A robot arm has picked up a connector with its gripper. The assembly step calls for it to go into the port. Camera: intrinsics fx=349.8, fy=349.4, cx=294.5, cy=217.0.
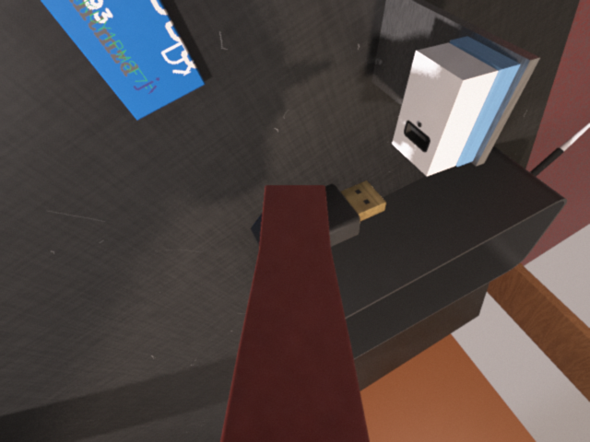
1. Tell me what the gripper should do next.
Swing the connector's rear end 3° toward the top of the picture and 3° toward the viewer, pivoting on its tip. Move the connector 16 mm toward the top of the picture and 9 mm away from the viewer. Then push it straight in.

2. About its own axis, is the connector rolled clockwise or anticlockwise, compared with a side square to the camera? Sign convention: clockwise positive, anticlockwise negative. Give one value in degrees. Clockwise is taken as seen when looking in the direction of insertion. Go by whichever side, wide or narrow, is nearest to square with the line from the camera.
-35

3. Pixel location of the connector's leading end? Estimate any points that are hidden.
(375, 195)

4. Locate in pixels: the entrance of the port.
(416, 136)

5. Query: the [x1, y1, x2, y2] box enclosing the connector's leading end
[365, 179, 386, 210]

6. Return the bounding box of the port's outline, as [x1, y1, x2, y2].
[405, 122, 428, 150]

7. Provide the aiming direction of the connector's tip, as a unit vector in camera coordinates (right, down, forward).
[0.90, -0.38, 0.22]

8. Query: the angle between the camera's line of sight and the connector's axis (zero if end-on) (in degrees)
64

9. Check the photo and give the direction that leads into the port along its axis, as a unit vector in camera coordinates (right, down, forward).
[0.90, -0.33, 0.28]

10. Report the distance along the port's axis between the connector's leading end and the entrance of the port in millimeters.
31 mm

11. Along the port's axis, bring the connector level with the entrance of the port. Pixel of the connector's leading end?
(444, 169)
